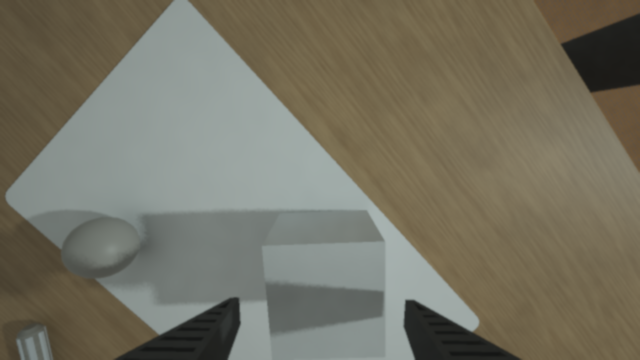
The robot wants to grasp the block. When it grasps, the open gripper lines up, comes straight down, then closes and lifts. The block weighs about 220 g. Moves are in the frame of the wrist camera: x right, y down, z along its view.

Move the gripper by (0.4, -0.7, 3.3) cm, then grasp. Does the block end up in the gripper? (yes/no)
yes

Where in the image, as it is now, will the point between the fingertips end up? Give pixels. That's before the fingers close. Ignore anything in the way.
(327, 274)

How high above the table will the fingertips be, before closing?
3.0 cm

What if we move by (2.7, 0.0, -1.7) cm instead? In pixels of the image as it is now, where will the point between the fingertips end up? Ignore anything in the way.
(382, 331)
